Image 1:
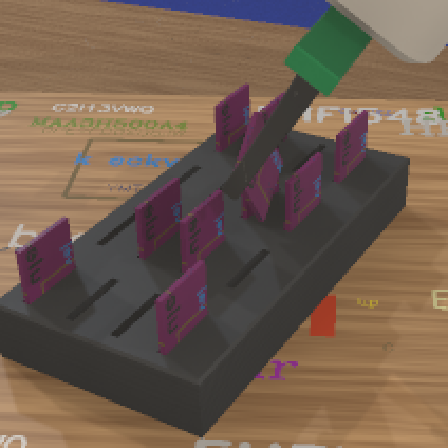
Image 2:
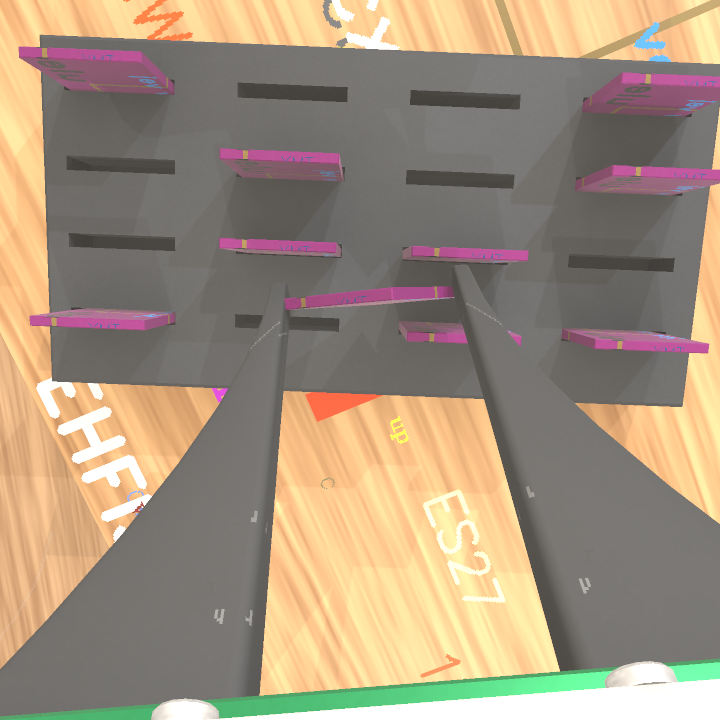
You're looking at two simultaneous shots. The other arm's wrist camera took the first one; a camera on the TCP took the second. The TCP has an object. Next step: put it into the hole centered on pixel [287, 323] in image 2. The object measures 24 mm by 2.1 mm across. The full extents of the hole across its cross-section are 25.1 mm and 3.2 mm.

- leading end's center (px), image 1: (271, 191)
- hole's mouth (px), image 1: (248, 268)
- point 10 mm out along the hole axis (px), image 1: (248, 242)
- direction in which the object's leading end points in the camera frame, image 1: [0.30, 0.35, 0.89]
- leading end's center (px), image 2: (419, 296)
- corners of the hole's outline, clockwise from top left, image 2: (235, 314), (339, 318), (338, 331), (234, 327)
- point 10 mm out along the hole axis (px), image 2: (281, 326)
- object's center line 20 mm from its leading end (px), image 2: (370, 298)
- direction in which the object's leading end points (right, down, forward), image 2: [0.55, -0.11, 0.83]
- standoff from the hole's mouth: 11.8 mm
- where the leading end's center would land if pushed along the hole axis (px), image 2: (414, 294)
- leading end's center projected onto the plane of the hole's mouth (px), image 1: (270, 220)
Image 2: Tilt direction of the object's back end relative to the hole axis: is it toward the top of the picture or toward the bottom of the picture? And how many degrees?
up, 1 degree
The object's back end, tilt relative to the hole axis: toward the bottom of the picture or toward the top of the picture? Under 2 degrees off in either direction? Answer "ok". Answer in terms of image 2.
ok
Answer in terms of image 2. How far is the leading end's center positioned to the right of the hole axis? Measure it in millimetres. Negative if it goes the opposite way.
30.7
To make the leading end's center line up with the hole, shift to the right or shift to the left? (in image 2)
left
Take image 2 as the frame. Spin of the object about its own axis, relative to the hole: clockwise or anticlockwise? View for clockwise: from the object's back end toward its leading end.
anticlockwise
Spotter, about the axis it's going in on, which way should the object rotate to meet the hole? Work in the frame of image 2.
Clockwise
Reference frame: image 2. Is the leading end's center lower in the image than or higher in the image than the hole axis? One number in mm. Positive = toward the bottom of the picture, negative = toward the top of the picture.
-6.9
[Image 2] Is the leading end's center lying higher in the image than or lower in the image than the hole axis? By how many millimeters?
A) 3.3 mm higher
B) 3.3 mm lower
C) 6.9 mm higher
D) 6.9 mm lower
C
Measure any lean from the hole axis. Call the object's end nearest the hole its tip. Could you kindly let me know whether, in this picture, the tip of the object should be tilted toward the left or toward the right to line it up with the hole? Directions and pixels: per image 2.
The tip should be tilted toward the left.
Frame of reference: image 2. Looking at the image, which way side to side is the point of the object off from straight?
Right
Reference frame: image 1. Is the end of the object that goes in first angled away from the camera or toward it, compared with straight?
away
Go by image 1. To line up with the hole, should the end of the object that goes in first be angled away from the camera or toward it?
toward
